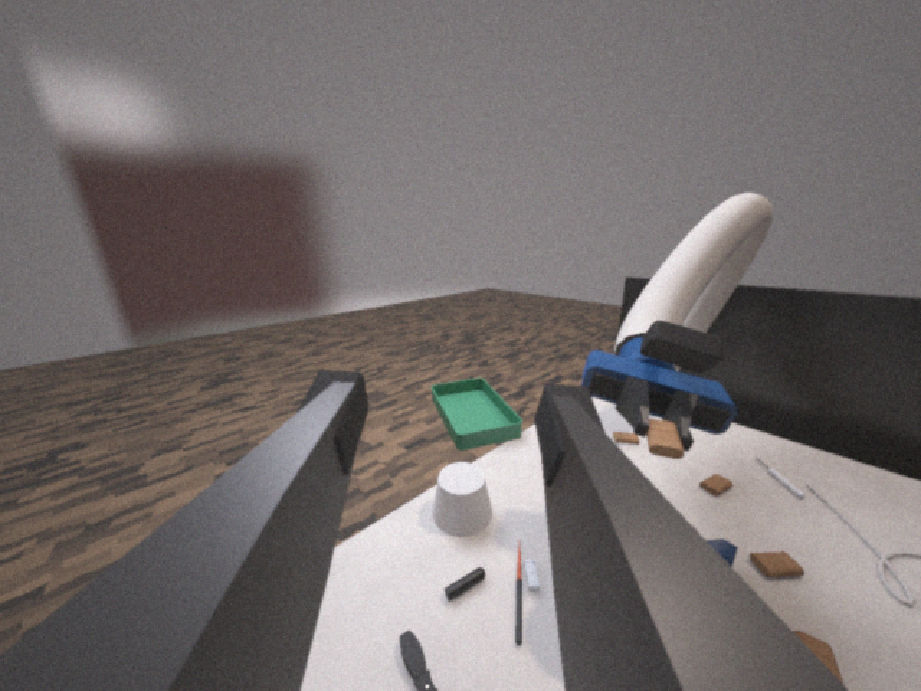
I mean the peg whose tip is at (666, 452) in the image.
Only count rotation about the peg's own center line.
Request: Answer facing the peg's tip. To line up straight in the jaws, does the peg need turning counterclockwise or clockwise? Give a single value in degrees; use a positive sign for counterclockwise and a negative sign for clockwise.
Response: -11
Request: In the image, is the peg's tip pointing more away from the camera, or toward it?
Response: toward
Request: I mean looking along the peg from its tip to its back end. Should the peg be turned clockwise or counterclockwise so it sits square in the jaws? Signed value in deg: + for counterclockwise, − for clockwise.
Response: -11
